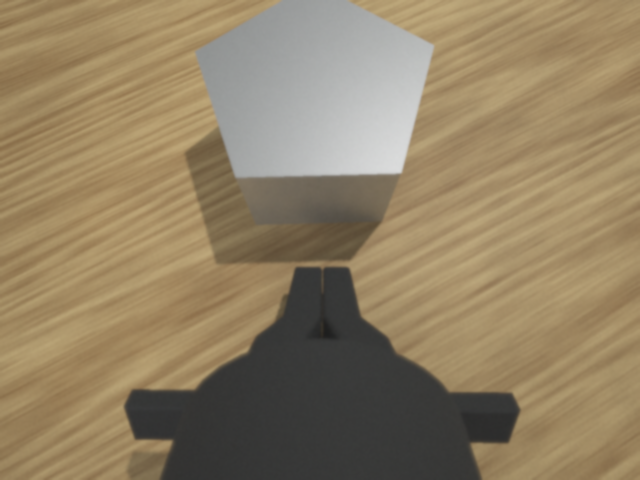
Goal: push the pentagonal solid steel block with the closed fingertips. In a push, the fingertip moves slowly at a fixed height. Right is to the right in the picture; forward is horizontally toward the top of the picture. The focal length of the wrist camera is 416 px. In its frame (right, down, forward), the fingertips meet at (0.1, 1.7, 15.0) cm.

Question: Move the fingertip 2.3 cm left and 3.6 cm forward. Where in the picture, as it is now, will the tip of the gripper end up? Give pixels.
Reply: (262, 195)

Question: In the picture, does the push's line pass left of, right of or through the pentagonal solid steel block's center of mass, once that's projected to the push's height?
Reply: Left of it

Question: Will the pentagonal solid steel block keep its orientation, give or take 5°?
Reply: No

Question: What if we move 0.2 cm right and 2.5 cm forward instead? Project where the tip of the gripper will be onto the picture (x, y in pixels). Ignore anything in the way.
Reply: (326, 221)

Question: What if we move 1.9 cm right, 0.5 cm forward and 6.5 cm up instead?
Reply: (411, 203)
